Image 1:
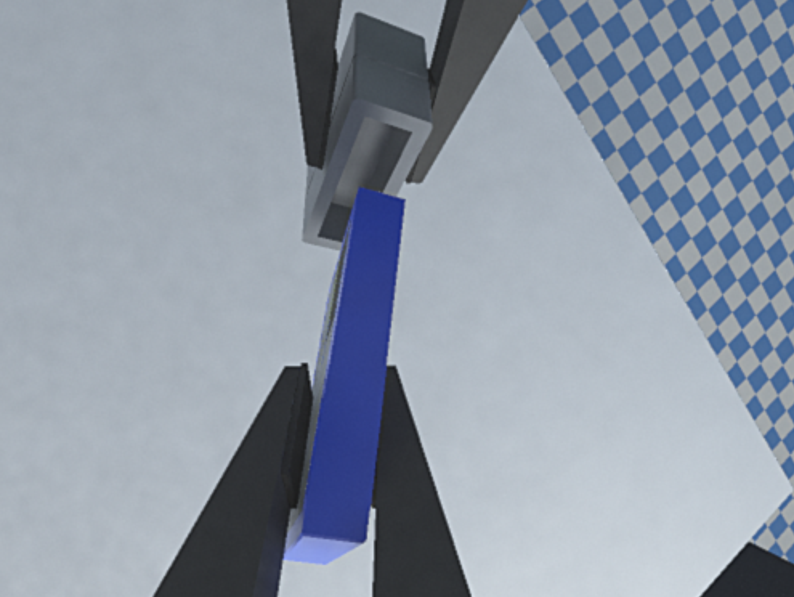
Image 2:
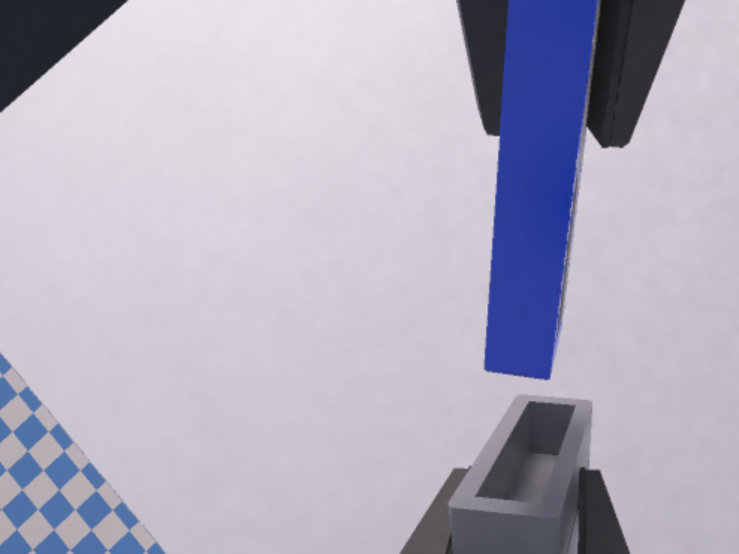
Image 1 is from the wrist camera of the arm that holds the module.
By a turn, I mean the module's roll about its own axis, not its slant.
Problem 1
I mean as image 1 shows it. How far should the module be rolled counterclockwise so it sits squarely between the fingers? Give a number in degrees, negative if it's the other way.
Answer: +15
